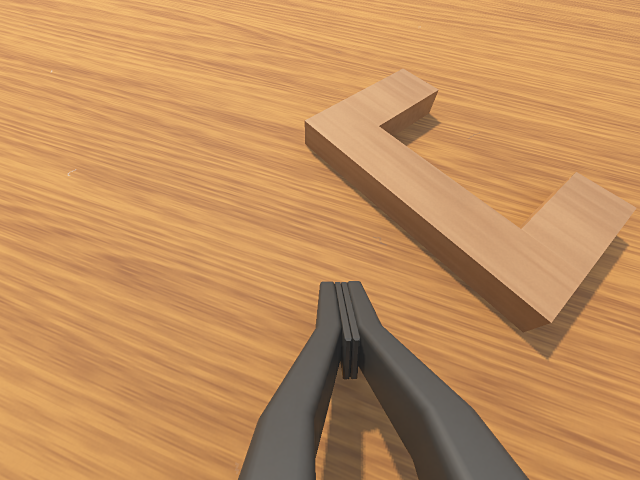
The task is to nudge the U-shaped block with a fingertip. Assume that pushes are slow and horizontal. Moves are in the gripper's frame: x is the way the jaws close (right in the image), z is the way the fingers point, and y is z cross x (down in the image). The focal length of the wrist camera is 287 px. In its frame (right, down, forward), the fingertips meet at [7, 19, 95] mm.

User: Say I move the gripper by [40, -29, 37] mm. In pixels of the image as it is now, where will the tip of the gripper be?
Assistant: [427, 187]

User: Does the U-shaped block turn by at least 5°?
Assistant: No

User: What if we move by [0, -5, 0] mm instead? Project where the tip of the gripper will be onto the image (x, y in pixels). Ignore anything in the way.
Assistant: [340, 285]
